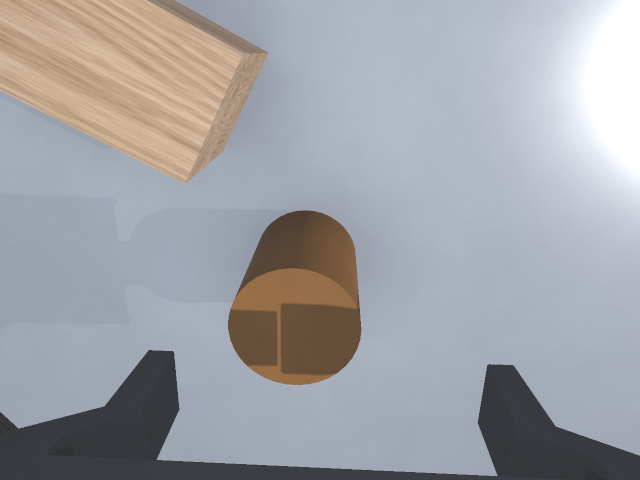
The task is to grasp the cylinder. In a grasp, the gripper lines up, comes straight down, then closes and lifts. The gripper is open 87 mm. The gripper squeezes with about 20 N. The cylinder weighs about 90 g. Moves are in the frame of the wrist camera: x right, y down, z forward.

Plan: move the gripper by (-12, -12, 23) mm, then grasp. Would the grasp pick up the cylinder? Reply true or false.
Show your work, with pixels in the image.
Open fingertips: (159, 326) and (422, 336)
Their height above the table: 66 mm
Way in: clear.
Between the pads: nothing. They close 4 mm short of it.
Answer: false
